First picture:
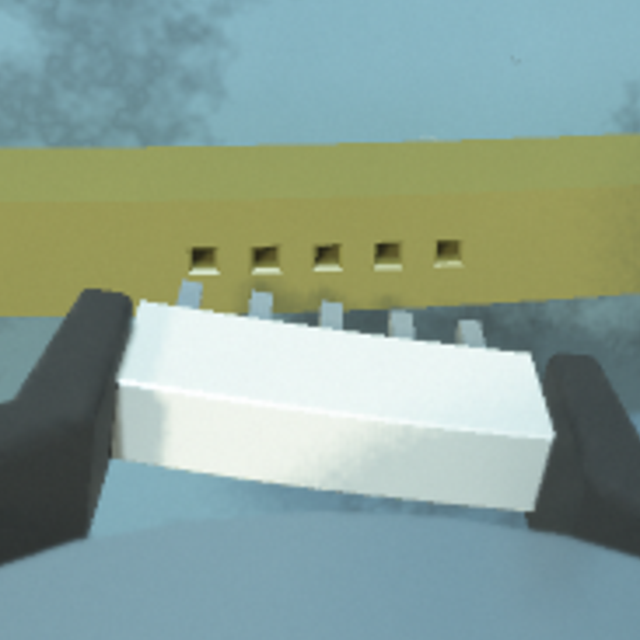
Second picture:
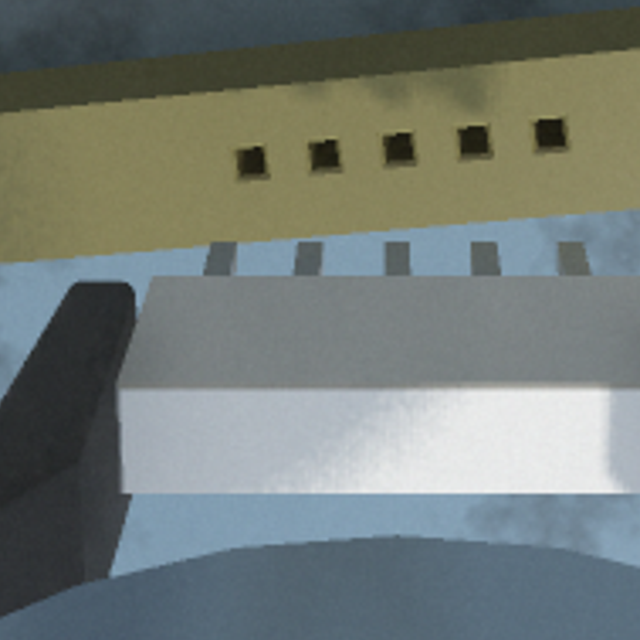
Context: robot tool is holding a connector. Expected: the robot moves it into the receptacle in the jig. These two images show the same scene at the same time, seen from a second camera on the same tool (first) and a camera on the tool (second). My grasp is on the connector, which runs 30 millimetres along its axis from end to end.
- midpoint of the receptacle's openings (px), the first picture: (327, 258)
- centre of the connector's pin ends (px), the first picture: (330, 311)
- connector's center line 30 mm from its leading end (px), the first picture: (330, 452)
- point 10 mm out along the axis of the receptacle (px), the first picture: (336, 296)
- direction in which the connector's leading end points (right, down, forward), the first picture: [0.00, -0.21, 0.98]
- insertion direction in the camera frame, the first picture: [-0.11, -0.28, 0.95]
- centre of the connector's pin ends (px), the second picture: (397, 253)
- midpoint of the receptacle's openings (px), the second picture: (397, 149)
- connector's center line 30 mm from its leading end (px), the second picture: (397, 440)
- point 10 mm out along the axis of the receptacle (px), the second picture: (385, 183)
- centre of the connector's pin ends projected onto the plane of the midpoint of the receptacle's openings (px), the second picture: (418, 179)
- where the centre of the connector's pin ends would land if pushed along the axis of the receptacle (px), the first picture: (314, 235)

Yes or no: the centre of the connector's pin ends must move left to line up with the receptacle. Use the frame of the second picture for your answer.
yes

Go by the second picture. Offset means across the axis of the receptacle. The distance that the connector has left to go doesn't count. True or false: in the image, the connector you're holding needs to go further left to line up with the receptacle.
True

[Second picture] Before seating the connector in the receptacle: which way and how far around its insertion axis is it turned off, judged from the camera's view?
clockwise 8°

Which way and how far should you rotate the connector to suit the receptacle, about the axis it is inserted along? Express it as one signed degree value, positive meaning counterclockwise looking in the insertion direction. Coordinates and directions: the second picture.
+8°

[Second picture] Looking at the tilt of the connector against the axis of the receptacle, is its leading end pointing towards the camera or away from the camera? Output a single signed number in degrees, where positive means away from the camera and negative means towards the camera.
-1

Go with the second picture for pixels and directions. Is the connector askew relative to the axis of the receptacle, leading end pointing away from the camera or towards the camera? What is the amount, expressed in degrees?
towards, 1°

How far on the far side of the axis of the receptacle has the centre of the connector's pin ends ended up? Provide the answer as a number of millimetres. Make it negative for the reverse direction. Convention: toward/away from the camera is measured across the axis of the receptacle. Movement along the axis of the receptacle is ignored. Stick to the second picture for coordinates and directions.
2.4

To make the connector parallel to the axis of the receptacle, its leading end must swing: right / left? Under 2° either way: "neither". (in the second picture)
right

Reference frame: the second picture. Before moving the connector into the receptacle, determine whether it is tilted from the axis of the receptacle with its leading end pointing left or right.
left

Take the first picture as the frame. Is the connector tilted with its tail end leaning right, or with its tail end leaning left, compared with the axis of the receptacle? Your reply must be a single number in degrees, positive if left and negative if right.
5
